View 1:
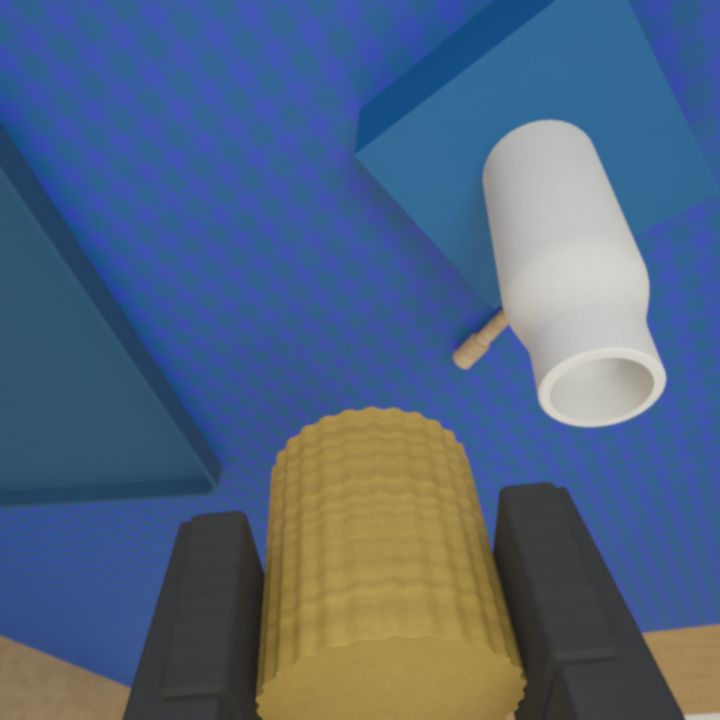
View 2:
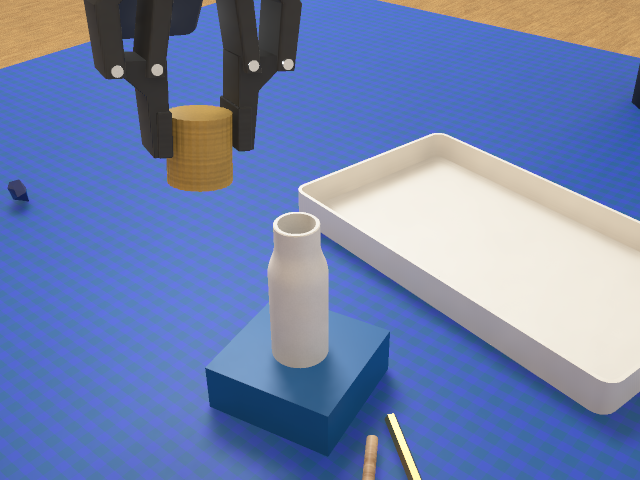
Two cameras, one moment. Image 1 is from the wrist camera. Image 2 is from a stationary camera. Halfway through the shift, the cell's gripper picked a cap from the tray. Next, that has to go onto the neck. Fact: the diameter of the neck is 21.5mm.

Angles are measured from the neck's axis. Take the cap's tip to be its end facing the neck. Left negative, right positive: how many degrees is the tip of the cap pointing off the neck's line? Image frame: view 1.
-8°
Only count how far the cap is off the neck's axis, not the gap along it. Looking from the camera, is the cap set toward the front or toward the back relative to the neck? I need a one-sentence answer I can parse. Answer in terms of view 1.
It is set toward the front.
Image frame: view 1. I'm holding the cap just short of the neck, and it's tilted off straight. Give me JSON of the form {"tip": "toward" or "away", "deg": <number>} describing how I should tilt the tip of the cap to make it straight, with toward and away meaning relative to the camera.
{"tip": "toward", "deg": 7}
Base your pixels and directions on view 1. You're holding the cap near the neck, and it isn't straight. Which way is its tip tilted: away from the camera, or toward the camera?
away
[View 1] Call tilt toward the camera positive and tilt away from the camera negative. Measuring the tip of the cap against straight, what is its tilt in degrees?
-7°
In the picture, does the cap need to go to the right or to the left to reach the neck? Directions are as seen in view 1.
It needs to go to the right.
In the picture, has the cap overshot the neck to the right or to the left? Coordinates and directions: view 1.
It has overshot to the left.
